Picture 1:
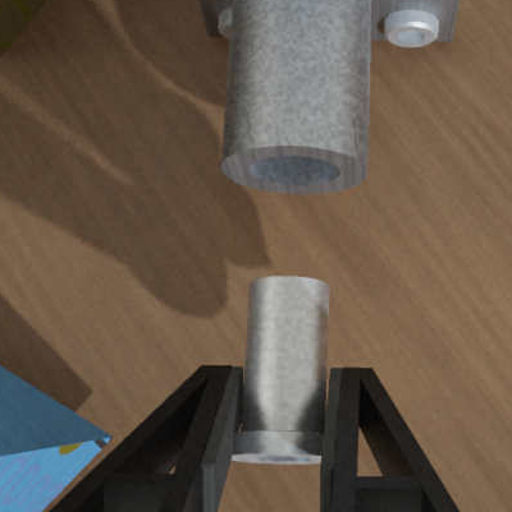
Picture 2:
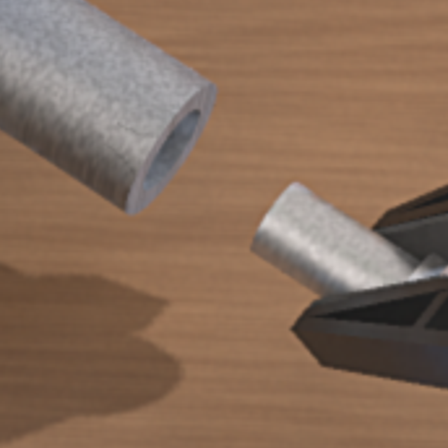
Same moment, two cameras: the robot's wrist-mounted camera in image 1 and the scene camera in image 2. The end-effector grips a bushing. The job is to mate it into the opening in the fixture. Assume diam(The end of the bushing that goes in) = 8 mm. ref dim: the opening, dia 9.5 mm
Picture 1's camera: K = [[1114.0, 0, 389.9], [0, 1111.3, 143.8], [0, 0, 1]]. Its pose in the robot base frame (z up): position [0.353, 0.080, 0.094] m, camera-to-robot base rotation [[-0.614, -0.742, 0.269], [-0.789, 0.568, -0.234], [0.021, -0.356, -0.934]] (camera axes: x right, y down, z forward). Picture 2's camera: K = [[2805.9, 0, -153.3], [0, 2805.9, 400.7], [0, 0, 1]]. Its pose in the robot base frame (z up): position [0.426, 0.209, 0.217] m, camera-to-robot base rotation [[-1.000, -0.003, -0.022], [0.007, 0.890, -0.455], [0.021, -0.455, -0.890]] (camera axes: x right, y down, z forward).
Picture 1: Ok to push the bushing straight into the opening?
Yes. It's lined up and straight, so push it straight in.

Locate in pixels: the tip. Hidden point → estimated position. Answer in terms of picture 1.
(289, 285)

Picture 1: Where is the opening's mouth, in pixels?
(294, 171)

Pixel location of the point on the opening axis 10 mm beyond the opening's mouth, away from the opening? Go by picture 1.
(290, 264)

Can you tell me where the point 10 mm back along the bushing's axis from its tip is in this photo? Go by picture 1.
(284, 386)

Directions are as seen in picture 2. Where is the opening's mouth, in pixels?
(171, 149)

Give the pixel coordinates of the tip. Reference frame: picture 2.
(274, 217)

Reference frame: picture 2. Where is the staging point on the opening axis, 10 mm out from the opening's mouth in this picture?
(256, 204)

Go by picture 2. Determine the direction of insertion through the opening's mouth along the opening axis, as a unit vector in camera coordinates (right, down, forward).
[-0.79, -0.56, 0.27]

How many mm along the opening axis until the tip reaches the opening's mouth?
12.2 mm

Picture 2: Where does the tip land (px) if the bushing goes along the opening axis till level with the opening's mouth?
(171, 149)

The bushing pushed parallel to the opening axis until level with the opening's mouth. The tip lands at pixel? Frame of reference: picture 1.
(294, 171)

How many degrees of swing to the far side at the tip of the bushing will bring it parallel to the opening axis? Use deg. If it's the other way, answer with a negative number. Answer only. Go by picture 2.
0

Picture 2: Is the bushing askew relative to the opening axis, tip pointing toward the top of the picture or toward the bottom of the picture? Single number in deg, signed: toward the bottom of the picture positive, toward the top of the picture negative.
0
